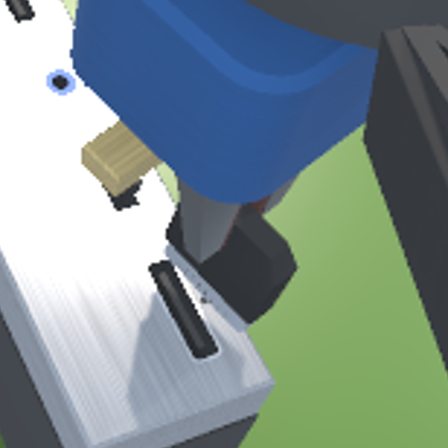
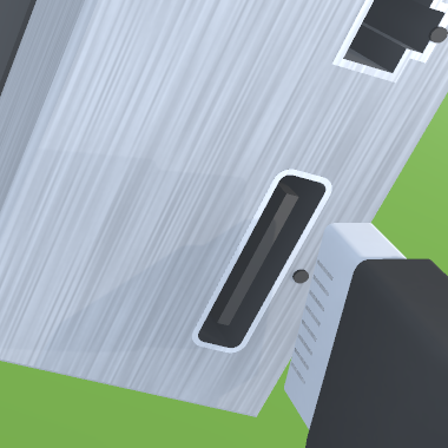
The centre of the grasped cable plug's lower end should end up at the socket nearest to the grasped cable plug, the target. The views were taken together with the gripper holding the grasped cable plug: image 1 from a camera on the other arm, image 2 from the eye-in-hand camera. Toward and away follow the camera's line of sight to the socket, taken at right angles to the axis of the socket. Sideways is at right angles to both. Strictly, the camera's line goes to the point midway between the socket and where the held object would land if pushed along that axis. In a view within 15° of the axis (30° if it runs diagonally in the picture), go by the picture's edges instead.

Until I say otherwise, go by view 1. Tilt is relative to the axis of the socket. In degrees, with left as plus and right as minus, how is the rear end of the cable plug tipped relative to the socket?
-2°

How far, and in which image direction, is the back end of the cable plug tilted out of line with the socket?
2° to the right

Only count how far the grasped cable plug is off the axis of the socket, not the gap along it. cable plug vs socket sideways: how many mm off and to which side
3.6 mm, right

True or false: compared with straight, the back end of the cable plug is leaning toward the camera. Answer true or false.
true

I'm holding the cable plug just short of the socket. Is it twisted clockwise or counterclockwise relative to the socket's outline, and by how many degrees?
Counterclockwise, 17 degrees.

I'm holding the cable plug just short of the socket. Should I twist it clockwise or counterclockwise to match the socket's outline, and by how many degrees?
Clockwise, 17 degrees.

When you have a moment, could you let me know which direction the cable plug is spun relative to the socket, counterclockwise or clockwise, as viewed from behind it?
Counterclockwise

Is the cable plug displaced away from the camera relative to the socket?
Yes

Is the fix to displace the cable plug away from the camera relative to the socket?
No
